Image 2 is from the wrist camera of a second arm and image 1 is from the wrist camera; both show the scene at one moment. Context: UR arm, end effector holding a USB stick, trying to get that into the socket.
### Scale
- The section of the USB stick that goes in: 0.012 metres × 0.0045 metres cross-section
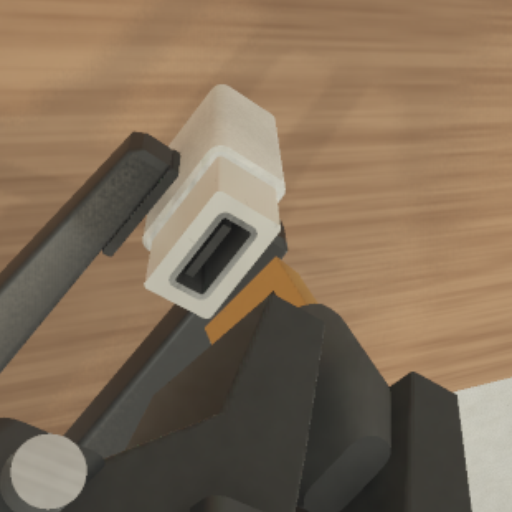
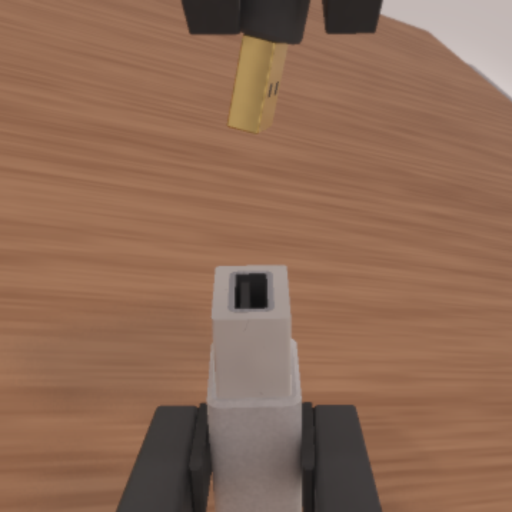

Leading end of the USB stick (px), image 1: (251, 300)
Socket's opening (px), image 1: (213, 256)
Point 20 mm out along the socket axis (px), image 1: (210, 336)
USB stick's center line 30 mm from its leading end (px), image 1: (346, 473)
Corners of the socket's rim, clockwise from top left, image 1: (224, 216), (252, 233), (202, 295), (173, 280)
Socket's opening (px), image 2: (251, 290)
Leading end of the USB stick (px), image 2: (249, 127)
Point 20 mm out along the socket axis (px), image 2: (246, 156)
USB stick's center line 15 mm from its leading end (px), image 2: (271, 13)
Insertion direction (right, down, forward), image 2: [0.00, 0.83, 0.56]
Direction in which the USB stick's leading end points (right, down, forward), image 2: [-0.22, 0.88, 0.43]
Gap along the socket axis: 21.8 mm
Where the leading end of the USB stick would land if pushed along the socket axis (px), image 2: (254, 269)
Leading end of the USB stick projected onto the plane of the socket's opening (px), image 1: (248, 218)
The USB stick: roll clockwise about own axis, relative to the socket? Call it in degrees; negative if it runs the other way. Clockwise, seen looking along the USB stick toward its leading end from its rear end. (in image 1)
11
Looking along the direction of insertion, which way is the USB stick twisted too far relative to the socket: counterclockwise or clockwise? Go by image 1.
clockwise
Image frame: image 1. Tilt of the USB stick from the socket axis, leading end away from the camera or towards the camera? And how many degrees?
Towards, 2°
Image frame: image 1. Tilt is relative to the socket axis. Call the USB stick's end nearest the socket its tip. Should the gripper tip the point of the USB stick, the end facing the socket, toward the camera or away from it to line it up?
Away from it
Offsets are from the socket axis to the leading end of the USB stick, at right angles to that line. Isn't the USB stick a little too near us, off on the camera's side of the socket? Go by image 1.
Yes
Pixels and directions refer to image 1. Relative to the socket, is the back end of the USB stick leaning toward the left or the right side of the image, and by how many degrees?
Toward the right side, 15 degrees
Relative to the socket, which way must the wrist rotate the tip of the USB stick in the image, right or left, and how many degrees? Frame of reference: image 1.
Right, 15 degrees
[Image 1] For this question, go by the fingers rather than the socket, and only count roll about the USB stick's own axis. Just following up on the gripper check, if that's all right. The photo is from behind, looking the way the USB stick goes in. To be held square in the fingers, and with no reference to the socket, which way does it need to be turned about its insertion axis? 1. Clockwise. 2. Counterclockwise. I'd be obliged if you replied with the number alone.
2
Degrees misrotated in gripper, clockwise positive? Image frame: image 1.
+11°
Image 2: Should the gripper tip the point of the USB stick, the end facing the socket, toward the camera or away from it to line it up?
Away from it
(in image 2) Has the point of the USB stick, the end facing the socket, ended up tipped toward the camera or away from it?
Toward the camera
